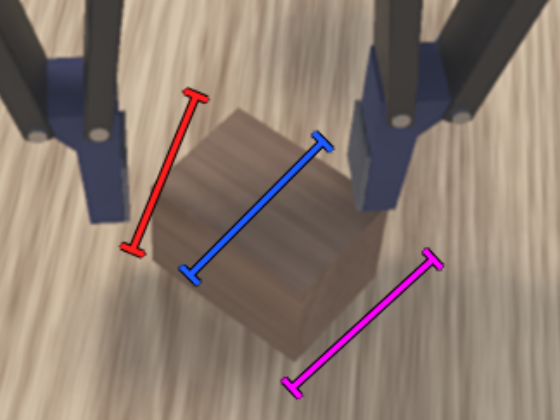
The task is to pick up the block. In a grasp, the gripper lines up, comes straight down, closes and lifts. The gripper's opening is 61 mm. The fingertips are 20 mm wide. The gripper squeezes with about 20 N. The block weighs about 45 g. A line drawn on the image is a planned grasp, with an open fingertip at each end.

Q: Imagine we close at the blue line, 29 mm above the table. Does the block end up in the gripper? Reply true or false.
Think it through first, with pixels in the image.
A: Open fingertips: (189, 275) and (322, 141)
Way in: clear.
The fingers overlap it by 7 mm from their tips.
Width at the pads: 38 mm
Once gripped, the pads press on it head-on.
Weight: about 45 g
Center of mass: (266, 233), 3 mm horizontally from the middle of where it's gripped
The pads can hold that.
Answer: true
